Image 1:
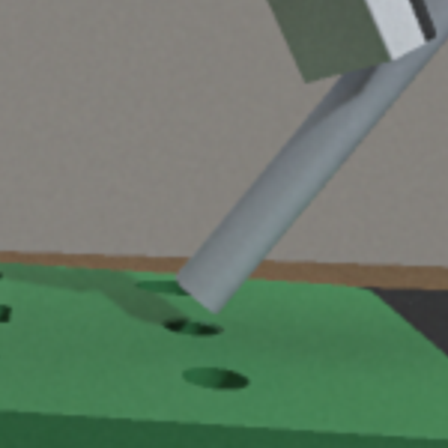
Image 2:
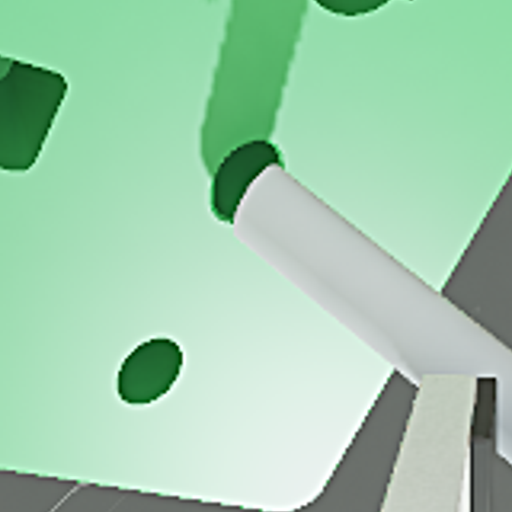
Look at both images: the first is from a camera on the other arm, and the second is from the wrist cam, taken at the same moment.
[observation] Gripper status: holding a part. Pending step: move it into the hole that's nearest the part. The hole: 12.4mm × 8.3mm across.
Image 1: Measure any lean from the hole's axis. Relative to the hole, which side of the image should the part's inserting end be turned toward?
Right

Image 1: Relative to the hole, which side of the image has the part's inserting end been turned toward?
Left

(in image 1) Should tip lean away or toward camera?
away

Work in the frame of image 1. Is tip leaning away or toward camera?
toward

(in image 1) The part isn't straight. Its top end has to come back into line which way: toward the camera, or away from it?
toward
